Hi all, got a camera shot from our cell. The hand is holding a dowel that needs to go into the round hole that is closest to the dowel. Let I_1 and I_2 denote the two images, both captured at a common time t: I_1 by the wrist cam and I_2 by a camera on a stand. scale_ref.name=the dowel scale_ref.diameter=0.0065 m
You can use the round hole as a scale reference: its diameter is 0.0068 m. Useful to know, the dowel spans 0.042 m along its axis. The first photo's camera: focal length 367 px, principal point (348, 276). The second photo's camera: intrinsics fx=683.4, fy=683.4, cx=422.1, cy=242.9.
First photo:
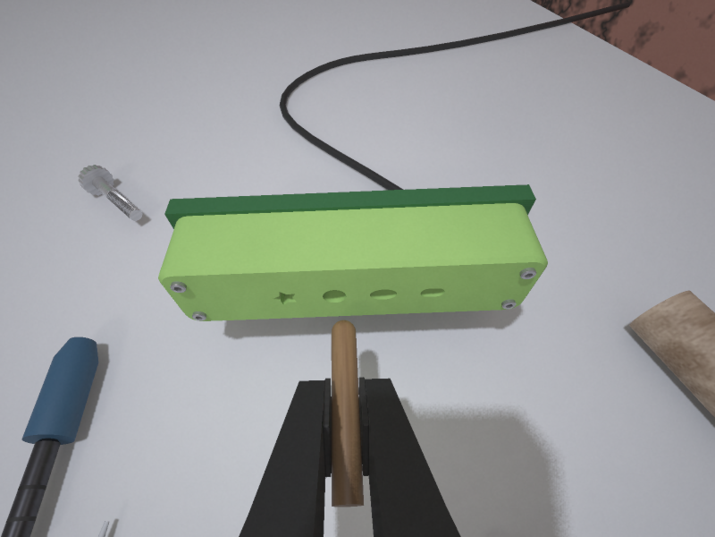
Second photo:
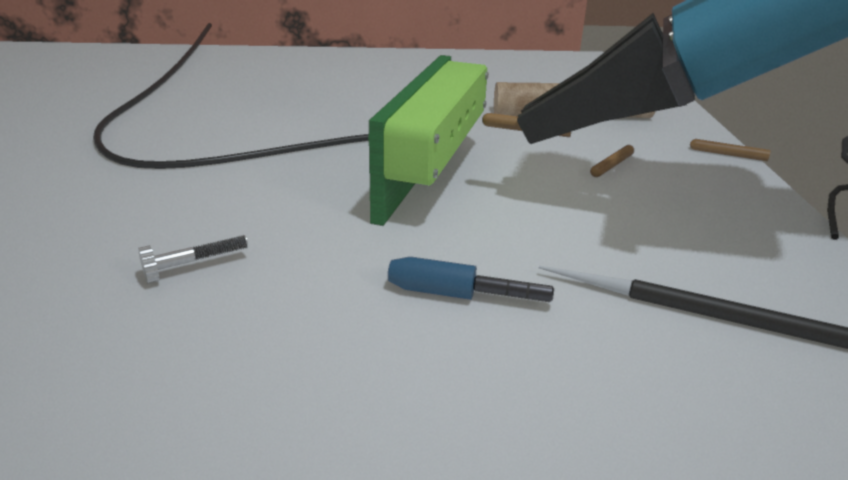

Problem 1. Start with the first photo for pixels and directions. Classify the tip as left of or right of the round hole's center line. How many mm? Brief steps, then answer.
Tip at (343, 321), round hole at (334, 296)
Gap along the axis ≈ 10.1 mm
Pushed straight in, it lands at (342, 290)
Its miss has a component of 8.3 px right
Scale that way ≈ 3.47 px/mm
Offset = 8.3 / 3.47 = 2.4 mm
=> Right, 2.4 mm
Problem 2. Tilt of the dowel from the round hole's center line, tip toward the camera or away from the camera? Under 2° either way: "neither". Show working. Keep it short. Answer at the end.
Tip at (343, 321)
30 mm back along its center line: (346, 441)
If it were straight, that would be at (346, 441)
The difference has a component of 0.0 px toward the camera
At about 0.98 px/mm, that's 0.0 / 0.98 = 0.0 mm
Its tail end leans asin(0.0 / 30) = 0° that way
=> neither
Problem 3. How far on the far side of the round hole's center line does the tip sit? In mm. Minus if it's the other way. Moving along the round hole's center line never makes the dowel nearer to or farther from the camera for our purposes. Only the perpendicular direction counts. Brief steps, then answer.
The first photo: tip at (343, 321), round hole at (334, 296)
The second photo: tip at (482, 119), round hole at (459, 124)
Let g be the gap along the axis, d the offset away from the first photo's camera, and s the offset to the right in the first photo
s ≈ 2.4 mm
In the first photo it looks 6.8 mm out along the axis: 0.84 g + 0.54 d - 0.01 s = 6.8
In the second photo it looks -3.8 mm across the axis (down is positive): 0.95 d - 0.32 s = -3.8
Solving: g = 10.2 mm, d = -3.2 mm
=> -3.2
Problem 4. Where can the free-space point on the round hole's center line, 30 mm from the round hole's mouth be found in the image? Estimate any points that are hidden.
(335, 400)
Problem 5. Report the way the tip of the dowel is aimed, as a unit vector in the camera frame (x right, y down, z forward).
[-0.03, -0.81, 0.58]
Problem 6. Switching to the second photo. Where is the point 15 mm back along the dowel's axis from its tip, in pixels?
(513, 123)
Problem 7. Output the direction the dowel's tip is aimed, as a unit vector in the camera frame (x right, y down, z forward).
[-0.95, -0.17, 0.25]
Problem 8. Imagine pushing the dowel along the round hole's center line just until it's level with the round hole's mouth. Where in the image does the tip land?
(461, 116)
